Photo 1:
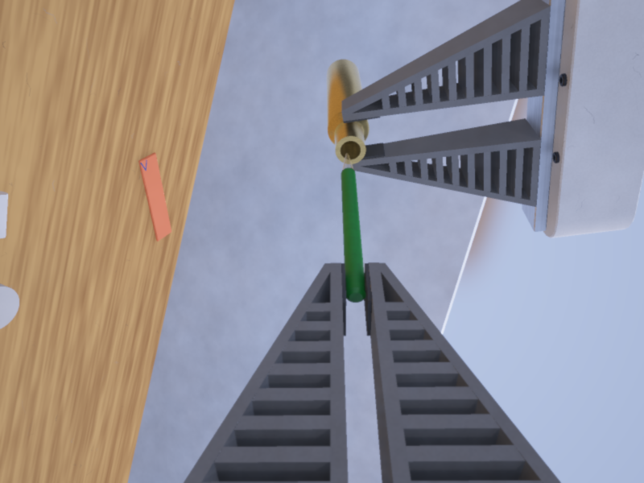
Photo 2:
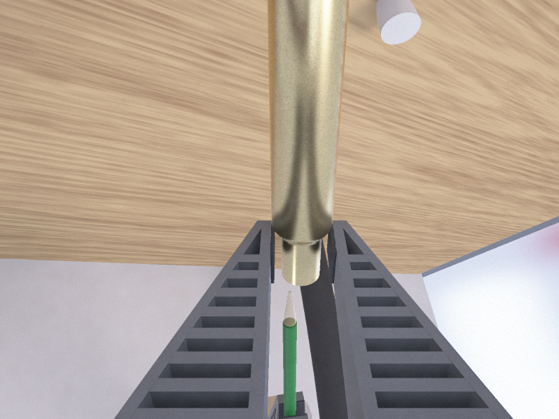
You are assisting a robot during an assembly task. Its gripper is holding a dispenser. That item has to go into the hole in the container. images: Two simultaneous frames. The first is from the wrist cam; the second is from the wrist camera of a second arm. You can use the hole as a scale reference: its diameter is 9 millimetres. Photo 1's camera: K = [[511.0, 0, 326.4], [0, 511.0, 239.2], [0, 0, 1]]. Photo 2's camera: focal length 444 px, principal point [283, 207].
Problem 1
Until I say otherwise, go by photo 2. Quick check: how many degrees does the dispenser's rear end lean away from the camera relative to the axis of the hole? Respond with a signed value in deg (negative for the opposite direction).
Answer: 1
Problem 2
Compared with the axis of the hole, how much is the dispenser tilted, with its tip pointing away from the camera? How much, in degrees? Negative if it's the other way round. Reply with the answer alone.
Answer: -1
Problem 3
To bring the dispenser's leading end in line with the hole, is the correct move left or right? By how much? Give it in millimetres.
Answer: 4 mm right
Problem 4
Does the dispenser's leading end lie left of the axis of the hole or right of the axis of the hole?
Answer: Left
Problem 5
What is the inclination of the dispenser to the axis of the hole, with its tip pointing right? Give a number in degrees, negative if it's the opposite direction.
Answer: 0
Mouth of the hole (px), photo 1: [350, 150]
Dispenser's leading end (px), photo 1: [347, 154]
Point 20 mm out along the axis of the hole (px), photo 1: [352, 171]
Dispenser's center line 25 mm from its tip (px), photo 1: [348, 184]
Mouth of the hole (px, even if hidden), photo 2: [300, 272]
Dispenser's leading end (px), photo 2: [289, 291]
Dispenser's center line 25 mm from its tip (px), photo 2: [289, 335]
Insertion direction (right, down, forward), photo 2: [0.00, -0.82, -0.57]
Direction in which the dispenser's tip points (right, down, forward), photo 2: [-0.01, -0.82, -0.58]
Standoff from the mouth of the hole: 11 mm
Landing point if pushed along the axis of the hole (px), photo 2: [290, 269]
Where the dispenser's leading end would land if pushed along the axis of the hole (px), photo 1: [346, 143]
